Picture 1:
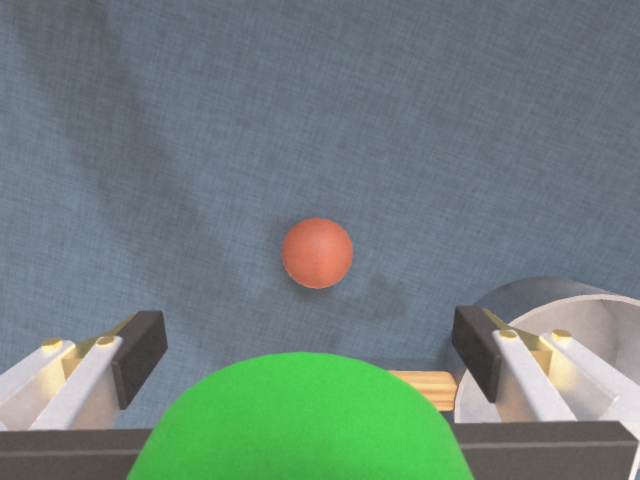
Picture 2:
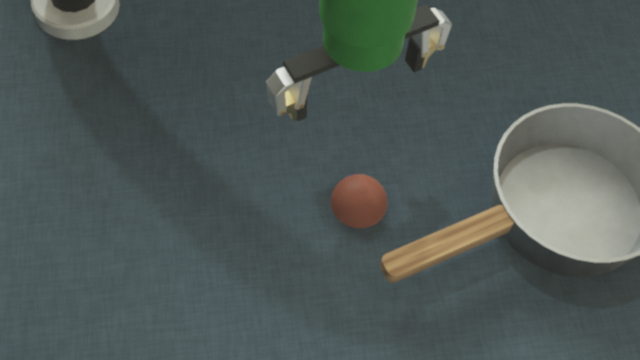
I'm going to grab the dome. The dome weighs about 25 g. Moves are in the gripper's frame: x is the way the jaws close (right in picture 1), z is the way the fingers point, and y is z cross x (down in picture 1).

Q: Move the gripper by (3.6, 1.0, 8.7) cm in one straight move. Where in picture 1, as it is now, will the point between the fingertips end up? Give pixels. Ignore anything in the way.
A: (375, 265)

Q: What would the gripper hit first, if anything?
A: Nothing

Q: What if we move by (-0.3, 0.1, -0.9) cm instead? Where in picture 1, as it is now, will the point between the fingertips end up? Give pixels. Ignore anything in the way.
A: (299, 345)

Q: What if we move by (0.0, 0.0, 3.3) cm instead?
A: (311, 288)

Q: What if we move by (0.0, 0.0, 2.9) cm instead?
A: (310, 292)

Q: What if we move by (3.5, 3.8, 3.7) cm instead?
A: (388, 358)
